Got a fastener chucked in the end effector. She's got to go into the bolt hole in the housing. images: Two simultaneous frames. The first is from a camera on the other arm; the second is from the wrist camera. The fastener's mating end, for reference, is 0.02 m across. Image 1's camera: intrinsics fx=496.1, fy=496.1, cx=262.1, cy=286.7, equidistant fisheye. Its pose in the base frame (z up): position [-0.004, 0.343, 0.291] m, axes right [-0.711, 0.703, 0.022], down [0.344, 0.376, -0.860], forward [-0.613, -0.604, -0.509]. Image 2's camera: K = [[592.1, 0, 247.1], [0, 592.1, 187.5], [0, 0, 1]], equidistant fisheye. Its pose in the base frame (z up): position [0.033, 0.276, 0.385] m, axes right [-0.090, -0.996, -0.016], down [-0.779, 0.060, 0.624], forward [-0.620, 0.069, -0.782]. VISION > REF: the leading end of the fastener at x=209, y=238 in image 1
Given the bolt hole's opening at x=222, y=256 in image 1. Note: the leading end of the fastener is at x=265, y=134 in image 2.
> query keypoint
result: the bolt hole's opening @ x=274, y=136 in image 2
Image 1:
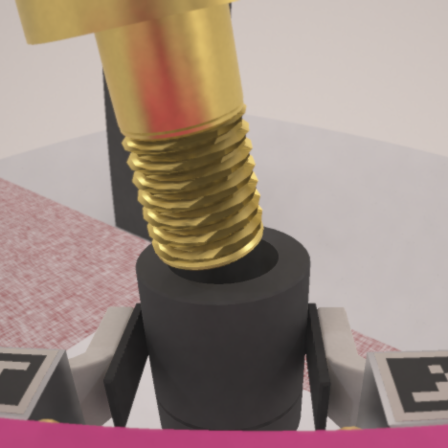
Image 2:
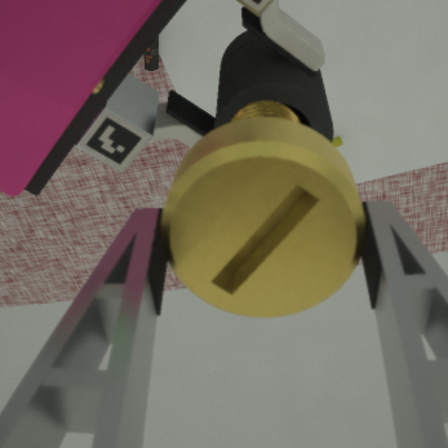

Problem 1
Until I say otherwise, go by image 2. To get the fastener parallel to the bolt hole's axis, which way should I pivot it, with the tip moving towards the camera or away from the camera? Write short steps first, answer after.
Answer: Tip at x=265, y=134
50 mm back along its center line: x=263, y=229
If it were straight, that would be at x=271, y=271
The difference has a component of 38.0 px towards the camera
At about 3.73 px/mm, that's 38.0 / 3.73 = 10.2 mm
Its tail end leans asin(10.2 / 50) = 12° that way, so its tip points away from the camera
=> towards

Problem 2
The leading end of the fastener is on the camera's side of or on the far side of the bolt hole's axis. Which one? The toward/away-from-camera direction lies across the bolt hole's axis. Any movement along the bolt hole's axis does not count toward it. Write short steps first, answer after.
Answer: Image 2: tip at x=265, y=134, bolt hole at x=274, y=136
Image 1: tip at x=209, y=238, bolt hole at x=222, y=256
Let g be the gap along the axis, d the offset away from image 2's camera, and s the offset to the right in image 2
s ≈ -2.3 mm
In image 2 it looks -0.7 mm out along the axis: 0.54 g + 0.84 d + 0.01 s = -0.7
In image 1 it looks 3.2 mm out along the axis: 0.89 g + 0.28 d + 0.35 s = 3.2
Solving: g = 6.0 mm, d = -4.6 mm
=> camera's side

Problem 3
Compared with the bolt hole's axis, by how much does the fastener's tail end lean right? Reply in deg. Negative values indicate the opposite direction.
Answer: -1
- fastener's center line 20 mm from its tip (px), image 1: x=185, y=132
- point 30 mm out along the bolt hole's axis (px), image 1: x=217, y=96
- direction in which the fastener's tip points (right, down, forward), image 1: [0.13, 0.77, 0.63]
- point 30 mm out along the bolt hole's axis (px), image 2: x=278, y=205
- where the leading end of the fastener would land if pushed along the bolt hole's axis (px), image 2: x=264, y=122
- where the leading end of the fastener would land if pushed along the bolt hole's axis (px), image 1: x=211, y=268

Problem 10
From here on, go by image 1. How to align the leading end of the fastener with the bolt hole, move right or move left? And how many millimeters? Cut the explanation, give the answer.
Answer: 2.2 mm right

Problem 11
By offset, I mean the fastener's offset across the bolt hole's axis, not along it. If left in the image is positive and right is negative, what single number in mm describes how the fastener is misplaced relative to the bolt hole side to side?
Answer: +2.2 mm
